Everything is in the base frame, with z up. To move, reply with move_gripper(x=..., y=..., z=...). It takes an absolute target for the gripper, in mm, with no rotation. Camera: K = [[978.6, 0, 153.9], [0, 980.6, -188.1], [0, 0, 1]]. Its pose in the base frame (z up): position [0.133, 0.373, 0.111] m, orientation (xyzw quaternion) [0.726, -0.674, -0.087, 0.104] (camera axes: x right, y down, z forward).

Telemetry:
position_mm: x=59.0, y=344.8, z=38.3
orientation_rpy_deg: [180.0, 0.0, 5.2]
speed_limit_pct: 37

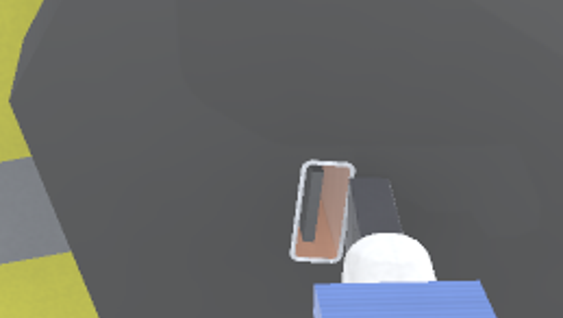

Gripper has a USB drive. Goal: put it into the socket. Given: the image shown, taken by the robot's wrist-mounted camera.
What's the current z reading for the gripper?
38.3
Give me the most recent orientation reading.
[180.0, 0.0, 5.2]
